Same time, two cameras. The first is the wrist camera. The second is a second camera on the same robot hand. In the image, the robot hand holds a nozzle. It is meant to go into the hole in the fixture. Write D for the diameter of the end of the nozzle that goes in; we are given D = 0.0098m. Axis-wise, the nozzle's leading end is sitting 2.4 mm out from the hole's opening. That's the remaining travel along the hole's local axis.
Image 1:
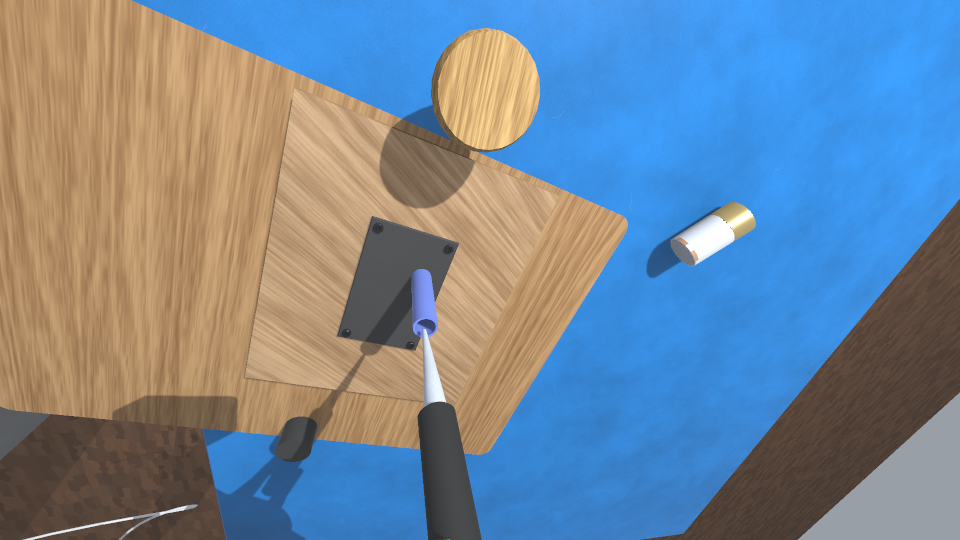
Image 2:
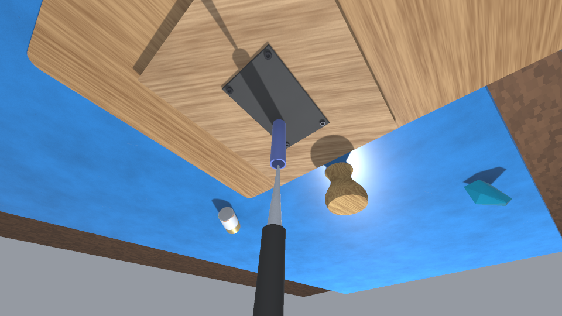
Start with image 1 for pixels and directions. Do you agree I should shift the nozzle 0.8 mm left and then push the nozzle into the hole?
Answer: No. That move goes the wrong way. Swing the nozzle's tail end 2.4 degrees left, pivoting on its tip. Move the nozzle 0.8 mm right. Then guide it straight in.
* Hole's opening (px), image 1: [425, 327]
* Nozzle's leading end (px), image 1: [424, 330]
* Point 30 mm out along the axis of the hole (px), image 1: [428, 366]
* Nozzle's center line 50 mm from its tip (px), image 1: [435, 406]
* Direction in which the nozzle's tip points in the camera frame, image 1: [-0.23, -0.47, 0.85]
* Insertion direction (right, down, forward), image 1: [-0.19, -0.46, 0.87]
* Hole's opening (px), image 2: [277, 164]
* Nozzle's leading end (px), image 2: [278, 165]
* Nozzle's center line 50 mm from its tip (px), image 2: [274, 223]
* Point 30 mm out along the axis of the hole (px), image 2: [277, 194]
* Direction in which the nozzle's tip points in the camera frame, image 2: [0.04, -0.73, 0.69]
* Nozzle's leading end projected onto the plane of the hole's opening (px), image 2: [278, 163]
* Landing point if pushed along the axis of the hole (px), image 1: [424, 327]
